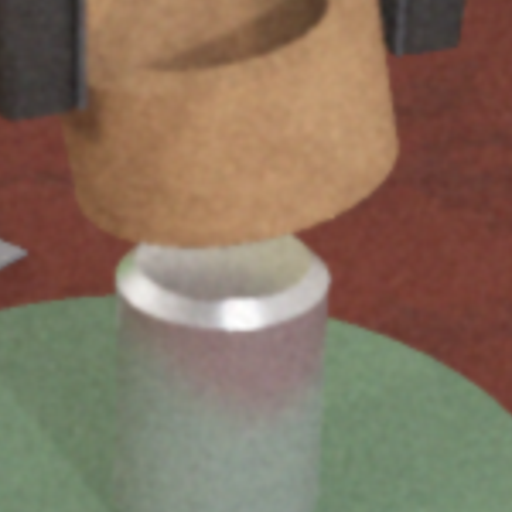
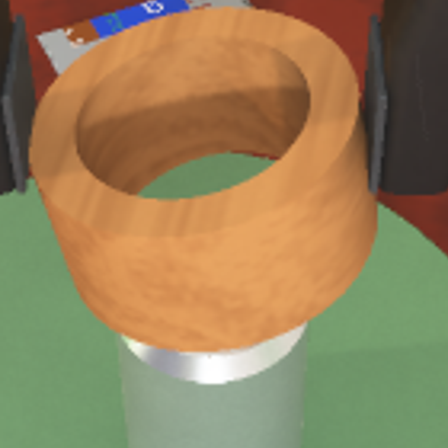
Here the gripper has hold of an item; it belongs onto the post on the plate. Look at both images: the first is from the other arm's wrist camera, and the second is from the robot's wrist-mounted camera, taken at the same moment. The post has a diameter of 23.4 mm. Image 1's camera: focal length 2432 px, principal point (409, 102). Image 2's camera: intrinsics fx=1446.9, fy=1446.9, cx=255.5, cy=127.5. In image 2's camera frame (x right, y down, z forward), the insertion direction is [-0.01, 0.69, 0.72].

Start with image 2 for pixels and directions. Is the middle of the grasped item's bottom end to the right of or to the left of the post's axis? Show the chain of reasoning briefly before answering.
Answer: Bottom at (222, 229), post at (211, 289)
Gap along the axis ≈ 10.9 mm
Pushed straight on, it lands at (223, 289)
Its miss has a component of 11.8 px right
Scale that way ≈ 8.48 px/mm
Offset = 11.8 / 8.48 = 1.4 mm
Final answer: right
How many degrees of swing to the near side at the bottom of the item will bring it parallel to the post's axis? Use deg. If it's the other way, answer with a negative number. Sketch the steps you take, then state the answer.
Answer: Bottom at (222, 229)
10 mm back along its center line: (205, 166)
If it were straight, that would be at (221, 169)
The difference has a component of 4.5 px to the far side
At about 6.86 px/mm, that's 4.5 / 6.86 = 0.7 mm
Its back end leans asin(0.7 / 10) = 4° that way, so its bottom points to the near side
Final answer: -4
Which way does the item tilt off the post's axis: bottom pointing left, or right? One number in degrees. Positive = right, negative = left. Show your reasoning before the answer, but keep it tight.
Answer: Bottom at (222, 229)
10 mm back along its center line: (205, 166)
If it were straight, that would be at (221, 169)
The difference has a component of 15.8 px left
At about 9.29 px/mm, that's 15.8 / 9.29 = 1.7 mm
Its back end leans asin(1.7 / 10) = 10° that way, so its bottom points right
Final answer: +10
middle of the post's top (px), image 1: (223, 259)
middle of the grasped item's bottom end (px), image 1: (237, 168)
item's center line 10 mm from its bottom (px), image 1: (223, 85)
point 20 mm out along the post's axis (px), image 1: (228, 93)
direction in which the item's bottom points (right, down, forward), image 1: [0.12, 0.89, 0.44]
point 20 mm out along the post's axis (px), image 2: (208, 175)
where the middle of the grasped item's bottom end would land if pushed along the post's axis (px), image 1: (234, 256)
